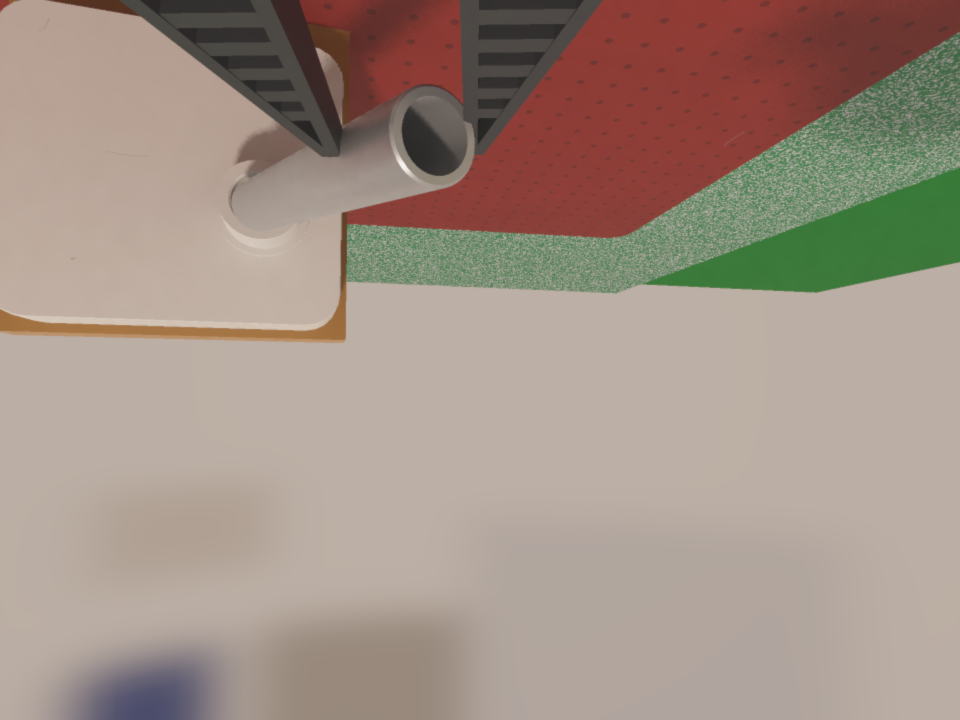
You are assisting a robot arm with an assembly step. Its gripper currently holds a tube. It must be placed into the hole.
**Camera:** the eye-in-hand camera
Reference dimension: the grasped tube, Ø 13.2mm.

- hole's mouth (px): x=259, y=199
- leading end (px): x=258, y=205
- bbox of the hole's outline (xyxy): [230, 172, 288, 226]
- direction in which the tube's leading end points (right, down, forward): [-0.57, -0.12, 0.81]
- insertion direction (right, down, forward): [-0.30, 0.05, 0.95]
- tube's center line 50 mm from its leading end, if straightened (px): x=238, y=119
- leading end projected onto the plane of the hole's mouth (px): x=259, y=211

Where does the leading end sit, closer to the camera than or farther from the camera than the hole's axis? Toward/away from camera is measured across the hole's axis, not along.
closer

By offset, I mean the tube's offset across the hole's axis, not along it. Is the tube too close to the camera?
Yes.

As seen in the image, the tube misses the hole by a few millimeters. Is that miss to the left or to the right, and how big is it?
To the left, 1 mm

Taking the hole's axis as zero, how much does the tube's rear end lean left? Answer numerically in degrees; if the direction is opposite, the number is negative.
-15

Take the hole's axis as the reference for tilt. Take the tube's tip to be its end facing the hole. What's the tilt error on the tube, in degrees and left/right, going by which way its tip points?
15° left

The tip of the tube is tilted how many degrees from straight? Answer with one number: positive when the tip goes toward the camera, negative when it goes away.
-14°
